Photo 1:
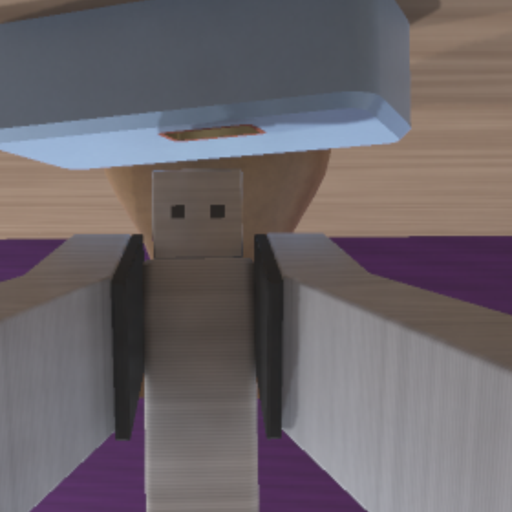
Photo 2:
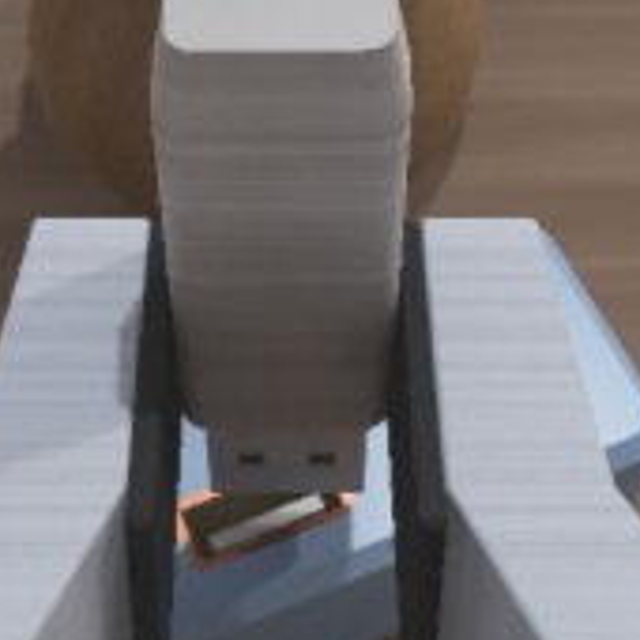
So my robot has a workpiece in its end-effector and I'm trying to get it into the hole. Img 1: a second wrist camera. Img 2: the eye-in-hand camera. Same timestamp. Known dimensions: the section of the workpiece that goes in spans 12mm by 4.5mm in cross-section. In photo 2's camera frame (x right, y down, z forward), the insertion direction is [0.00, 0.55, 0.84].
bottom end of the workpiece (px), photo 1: (197, 171)
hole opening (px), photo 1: (211, 133)
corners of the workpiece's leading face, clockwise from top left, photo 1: (151, 169), (241, 168), (240, 173), (153, 174)
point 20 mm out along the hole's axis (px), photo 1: (212, 280)
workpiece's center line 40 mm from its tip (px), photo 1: (201, 467)
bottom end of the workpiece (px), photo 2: (287, 469)
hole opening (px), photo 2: (261, 508)
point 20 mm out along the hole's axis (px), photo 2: (259, 380)
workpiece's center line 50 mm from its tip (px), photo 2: (280, 31)
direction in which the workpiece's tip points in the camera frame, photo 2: [0.01, 0.56, 0.83]
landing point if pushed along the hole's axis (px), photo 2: (287, 499)
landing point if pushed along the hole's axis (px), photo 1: (196, 134)

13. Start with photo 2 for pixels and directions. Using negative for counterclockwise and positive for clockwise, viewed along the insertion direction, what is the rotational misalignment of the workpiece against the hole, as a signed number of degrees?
+24°

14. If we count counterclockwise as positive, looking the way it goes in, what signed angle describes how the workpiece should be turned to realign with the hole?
24°

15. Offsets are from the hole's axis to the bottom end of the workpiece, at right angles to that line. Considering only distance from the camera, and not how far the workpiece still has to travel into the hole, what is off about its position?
It is too far from the camera

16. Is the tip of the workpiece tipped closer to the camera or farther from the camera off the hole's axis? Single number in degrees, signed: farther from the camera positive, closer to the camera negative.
-1

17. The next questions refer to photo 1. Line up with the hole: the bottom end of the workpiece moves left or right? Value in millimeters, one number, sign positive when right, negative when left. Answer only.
2.0

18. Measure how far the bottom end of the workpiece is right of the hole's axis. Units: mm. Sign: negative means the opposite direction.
-2.0
